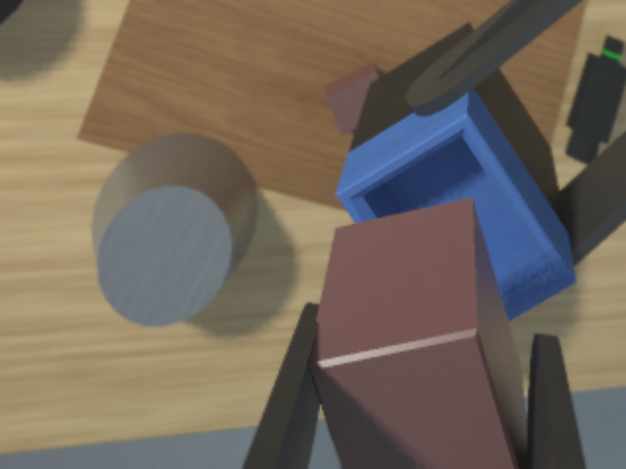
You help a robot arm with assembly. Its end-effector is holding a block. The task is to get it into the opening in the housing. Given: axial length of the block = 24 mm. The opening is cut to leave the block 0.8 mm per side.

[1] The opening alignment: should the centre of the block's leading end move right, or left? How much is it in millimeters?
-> 3.9 mm right
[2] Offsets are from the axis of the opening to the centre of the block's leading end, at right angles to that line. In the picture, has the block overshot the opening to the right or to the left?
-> It has overshot to the left.
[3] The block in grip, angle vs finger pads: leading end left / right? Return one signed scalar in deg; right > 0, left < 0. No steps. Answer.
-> -2
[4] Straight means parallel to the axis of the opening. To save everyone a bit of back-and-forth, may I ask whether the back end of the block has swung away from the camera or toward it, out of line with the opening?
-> Away
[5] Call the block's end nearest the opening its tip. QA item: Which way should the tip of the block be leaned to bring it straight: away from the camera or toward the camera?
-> The tip should be leaned 6° away from the camera.
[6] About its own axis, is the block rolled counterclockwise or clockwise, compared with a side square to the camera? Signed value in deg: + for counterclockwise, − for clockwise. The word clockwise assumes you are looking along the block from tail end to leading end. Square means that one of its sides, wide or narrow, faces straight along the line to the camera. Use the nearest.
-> 17
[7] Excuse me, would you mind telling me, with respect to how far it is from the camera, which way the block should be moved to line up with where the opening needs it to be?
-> Farther from the camera
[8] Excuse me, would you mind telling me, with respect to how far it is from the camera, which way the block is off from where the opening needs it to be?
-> Too near the camera
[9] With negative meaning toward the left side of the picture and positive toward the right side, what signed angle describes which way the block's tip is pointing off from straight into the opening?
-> -2°
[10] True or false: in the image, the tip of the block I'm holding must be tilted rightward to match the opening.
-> True
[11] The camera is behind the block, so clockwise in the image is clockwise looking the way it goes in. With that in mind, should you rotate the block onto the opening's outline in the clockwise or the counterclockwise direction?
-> Rotate it in the counterclockwise direction.
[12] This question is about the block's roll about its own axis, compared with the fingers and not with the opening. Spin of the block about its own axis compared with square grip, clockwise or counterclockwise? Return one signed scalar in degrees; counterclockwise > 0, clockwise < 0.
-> 19
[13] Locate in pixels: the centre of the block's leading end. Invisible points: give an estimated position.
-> (428, 294)
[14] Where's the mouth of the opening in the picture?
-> (454, 238)
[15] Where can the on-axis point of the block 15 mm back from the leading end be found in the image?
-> (425, 385)
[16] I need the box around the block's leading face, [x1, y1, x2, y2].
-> [339, 198, 516, 385]
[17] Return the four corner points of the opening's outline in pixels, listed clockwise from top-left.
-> (361, 201), (461, 140), (550, 276), (447, 336)
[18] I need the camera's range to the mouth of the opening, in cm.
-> 17.2 cm
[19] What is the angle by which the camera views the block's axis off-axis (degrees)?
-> 43
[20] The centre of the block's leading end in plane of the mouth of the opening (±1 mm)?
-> no
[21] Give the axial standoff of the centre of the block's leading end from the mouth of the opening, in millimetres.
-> 28.2
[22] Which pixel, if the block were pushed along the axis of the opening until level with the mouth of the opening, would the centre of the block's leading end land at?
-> (437, 187)
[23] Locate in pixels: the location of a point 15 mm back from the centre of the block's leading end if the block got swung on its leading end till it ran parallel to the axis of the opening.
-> (422, 374)
